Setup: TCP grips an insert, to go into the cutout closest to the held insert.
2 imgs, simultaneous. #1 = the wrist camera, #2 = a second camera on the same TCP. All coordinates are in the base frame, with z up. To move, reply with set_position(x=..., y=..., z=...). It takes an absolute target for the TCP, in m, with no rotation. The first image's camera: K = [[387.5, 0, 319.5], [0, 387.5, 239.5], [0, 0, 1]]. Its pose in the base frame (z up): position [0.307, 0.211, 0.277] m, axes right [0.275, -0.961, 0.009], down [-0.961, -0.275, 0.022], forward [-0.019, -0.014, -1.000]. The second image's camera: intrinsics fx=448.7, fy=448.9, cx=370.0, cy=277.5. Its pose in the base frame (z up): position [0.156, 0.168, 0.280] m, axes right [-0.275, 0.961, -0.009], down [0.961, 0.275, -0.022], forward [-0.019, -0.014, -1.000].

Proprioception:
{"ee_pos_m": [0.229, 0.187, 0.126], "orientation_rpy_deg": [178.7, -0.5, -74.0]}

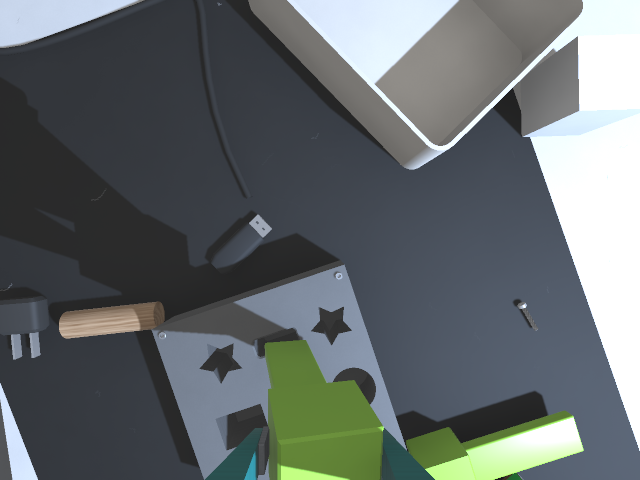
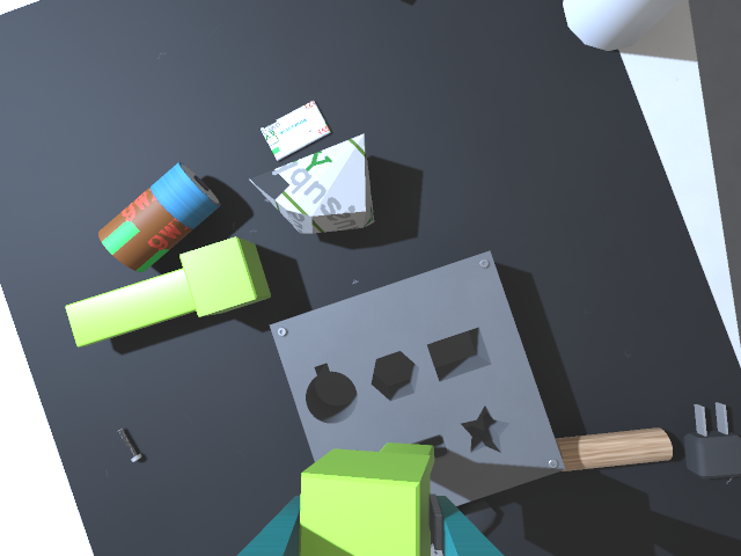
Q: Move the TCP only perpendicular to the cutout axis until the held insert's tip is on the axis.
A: set_position(x=0.229, y=0.194, z=0.126)
